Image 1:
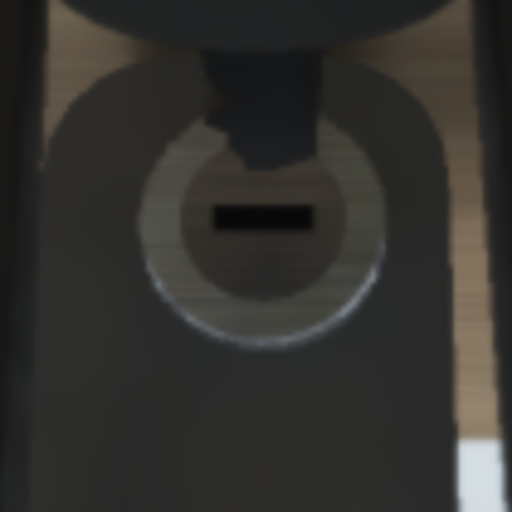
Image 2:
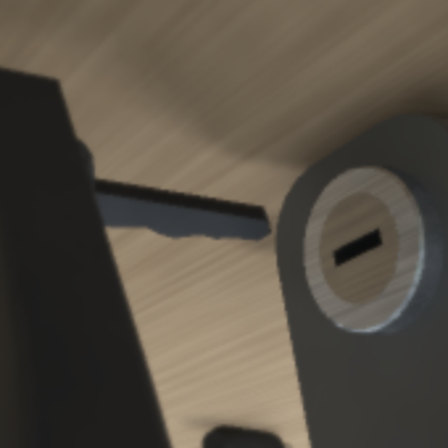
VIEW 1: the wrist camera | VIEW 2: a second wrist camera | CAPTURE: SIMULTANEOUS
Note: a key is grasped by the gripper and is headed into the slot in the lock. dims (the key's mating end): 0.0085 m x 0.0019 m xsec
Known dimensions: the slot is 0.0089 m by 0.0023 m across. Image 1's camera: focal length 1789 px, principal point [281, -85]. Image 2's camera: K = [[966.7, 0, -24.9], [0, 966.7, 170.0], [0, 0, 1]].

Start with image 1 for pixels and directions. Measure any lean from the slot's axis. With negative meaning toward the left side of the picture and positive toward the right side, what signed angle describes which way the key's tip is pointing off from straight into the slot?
-1.7°
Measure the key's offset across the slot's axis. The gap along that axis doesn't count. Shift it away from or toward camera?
Toward
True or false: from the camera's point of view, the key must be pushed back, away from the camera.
False
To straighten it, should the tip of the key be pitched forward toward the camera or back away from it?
The tip should be pitched back away from the camera.
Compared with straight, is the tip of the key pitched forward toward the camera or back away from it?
The tip is pitched forward toward the camera.
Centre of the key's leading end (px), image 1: [261, 158]
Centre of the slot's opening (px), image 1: [263, 218]
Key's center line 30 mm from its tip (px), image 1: [259, 6]
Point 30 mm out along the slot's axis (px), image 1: [251, 109]
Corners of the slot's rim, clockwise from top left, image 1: [212, 205], [314, 205], [314, 231], [211, 231]
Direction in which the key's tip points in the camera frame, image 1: [-0.01, 0.45, 0.89]
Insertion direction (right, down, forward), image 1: [0.02, 0.42, 0.91]
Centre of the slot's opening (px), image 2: [357, 247]
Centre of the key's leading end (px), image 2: [263, 230]
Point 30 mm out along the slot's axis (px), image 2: [154, 227]
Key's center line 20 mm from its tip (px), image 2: [123, 207]
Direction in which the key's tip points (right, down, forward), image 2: [0.93, 0.15, 0.34]
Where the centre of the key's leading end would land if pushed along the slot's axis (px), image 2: [357, 239]
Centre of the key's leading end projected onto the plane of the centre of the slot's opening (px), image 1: [266, 206]
